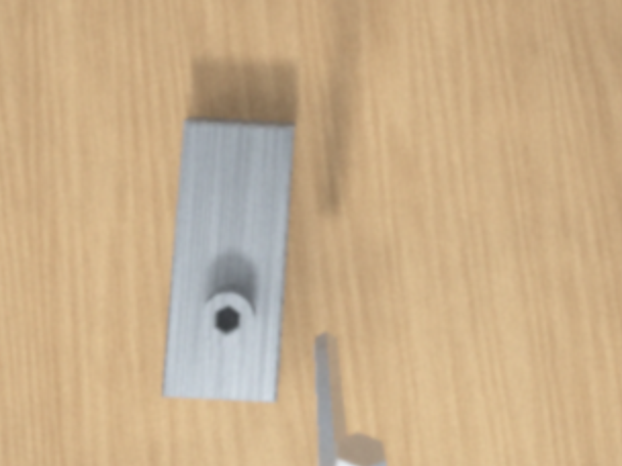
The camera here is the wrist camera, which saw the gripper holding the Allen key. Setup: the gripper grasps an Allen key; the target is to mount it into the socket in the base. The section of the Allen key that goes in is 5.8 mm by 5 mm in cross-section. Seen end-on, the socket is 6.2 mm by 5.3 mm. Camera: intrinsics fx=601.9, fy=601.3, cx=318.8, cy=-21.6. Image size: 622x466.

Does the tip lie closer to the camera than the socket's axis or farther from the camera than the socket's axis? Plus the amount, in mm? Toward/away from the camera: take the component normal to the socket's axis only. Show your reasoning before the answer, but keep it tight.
Tip at [325, 343], socket at [227, 320]
Gap along the axis ≈ 1.7 mm
Pushed straight in, it lands at [325, 339]
Its miss has a component of 11.2 px farther from the camera
Scale that way ≈ 4.63 px/mm
Offset = 11.2 / 4.63 = 2.4 mm
Answer: 2.4 mm farther
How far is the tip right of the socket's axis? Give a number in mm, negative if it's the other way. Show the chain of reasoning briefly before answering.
Tip at [325, 343], socket at [227, 320]
Gap along the axis ≈ 1.7 mm
Pushed straight in, it lands at [325, 339]
Its miss has a component of 99.5 px right
Scale that way ≈ 4.41 px/mm
Offset = 99.5 / 4.41 = 22.6 mm
Answer: 22.6
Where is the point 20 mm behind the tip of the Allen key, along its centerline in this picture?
[329, 397]
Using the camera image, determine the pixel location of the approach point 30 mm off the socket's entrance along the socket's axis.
[205, 400]
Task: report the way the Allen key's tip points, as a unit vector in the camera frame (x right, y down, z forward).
[-0.02, 0.09, 1.00]
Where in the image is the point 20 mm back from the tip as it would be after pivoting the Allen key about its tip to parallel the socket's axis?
[329, 397]
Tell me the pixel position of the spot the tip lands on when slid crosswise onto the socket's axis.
[226, 323]
